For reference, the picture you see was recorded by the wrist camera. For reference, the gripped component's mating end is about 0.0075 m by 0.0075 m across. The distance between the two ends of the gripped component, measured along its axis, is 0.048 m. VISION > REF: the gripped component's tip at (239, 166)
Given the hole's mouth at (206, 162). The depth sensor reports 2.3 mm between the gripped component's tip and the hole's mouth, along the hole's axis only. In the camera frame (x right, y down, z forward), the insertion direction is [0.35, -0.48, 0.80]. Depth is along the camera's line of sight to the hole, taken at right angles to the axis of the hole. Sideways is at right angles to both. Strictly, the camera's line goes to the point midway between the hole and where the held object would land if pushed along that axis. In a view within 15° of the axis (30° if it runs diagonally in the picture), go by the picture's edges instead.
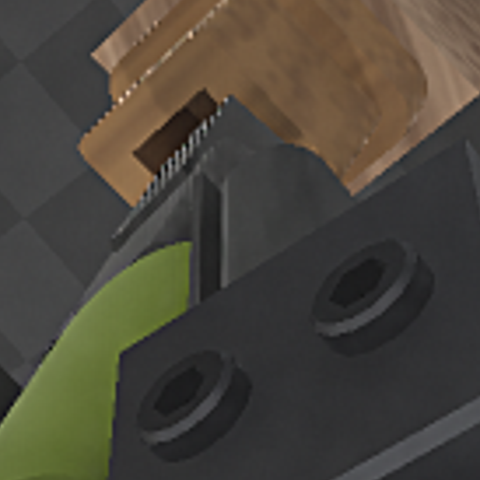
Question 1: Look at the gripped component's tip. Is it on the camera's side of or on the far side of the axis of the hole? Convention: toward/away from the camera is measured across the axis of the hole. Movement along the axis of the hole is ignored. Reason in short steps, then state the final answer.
Leading end at (239, 166), hole at (206, 162)
Gap along the axis ≈ 2.3 mm
Pushed straight in, it lands at (250, 152)
Its miss has a component of 35.1 px towards the camera
Scale that way ≈ 12.53 px/mm
Offset = 35.1 / 12.53 = 2.8 mm
Answer: Camera's side

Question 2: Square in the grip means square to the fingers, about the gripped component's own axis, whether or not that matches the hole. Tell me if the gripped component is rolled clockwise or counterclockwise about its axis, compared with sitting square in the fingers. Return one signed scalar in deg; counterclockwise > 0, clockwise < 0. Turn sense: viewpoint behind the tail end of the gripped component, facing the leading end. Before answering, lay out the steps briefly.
Across its leading end, its midline runs from (197, 129) to (280, 203)
Square in the fingers, that would run from (206, 121) to (271, 210)
So it's rolled about 13° counterclockwise
Answer: 13

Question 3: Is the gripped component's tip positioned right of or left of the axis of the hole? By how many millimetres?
Right, 1.9 mm

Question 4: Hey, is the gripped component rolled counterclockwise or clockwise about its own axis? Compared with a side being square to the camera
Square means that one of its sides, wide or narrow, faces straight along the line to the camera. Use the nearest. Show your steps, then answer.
Across its leading end, its midline runs from (197, 129) to (280, 203)
Square to the camera, that would run from (191, 137) to (287, 195)
So it's rolled about 12° clockwise
Answer: Clockwise

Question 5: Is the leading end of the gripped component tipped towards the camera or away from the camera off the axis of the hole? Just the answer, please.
Away

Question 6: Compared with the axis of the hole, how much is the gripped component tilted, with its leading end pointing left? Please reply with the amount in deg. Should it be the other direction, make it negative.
3

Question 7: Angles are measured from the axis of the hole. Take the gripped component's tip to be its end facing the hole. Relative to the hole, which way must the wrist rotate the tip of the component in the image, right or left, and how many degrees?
Right, 3 degrees
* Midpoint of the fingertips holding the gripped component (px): (138, 322)
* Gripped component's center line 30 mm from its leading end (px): (104, 389)
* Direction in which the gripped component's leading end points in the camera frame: [0.27, -0.46, 0.84]
